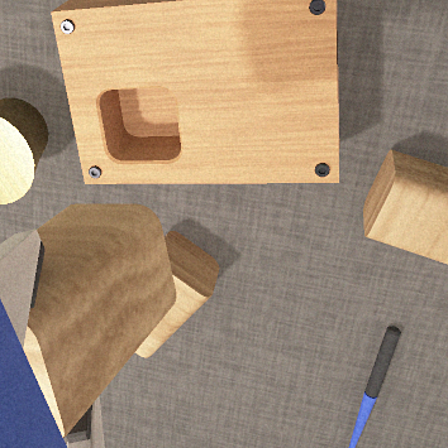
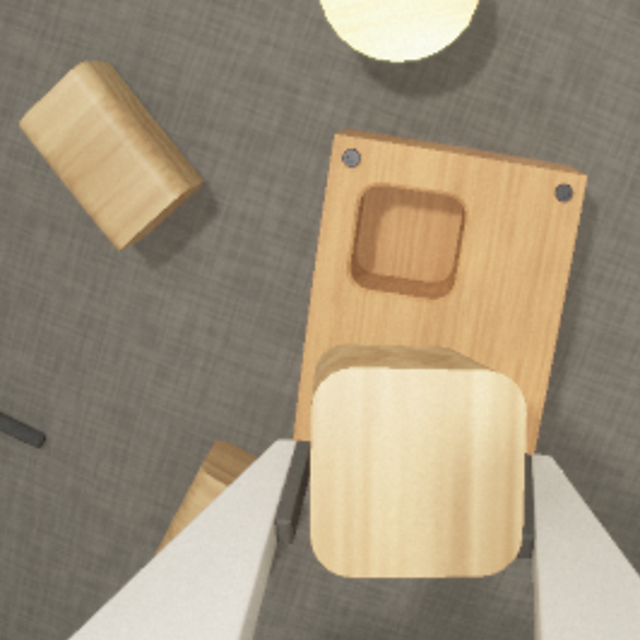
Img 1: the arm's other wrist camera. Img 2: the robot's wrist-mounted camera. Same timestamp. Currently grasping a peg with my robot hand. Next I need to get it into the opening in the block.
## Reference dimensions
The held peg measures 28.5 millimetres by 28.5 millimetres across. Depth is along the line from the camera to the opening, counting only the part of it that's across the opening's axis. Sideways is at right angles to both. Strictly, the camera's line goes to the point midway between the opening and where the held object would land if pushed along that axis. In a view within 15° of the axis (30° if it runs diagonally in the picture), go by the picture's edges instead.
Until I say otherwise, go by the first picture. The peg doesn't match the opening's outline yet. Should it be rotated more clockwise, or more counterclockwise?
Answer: It should be rotated more clockwise.
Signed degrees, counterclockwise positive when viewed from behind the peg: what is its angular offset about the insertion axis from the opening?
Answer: +7
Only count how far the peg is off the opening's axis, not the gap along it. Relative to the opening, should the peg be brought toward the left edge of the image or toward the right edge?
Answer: It should be brought toward the left edge.
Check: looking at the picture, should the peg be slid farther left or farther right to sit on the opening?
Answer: Farther left
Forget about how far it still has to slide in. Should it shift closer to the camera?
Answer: No
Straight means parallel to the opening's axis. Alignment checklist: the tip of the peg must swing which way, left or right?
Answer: left
